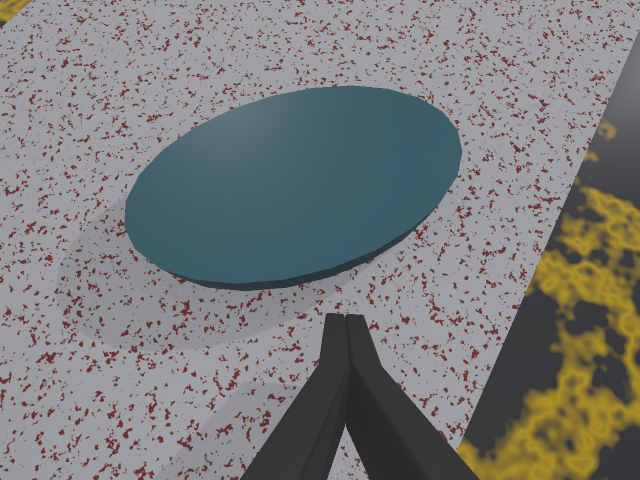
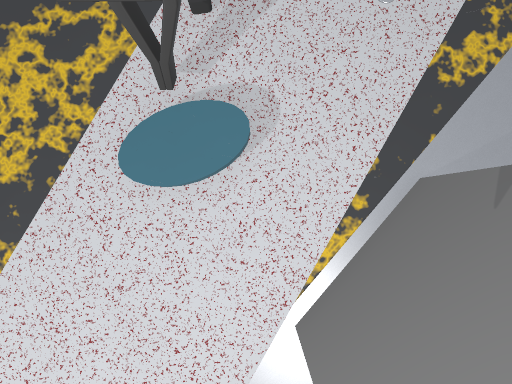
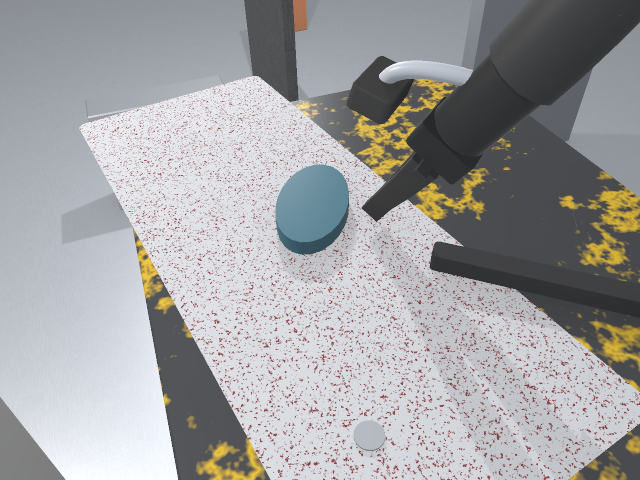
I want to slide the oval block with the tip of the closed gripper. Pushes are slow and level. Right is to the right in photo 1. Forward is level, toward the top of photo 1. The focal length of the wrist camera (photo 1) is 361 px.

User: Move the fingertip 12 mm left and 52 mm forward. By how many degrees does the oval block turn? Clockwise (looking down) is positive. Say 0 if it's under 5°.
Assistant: 0

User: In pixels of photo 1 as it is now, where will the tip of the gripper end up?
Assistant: [308, 205]

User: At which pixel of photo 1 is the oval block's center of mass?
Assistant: [300, 185]

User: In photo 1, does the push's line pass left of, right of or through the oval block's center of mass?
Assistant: Through it

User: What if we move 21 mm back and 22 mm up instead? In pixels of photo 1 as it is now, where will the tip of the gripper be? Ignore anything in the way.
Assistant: [350, 417]
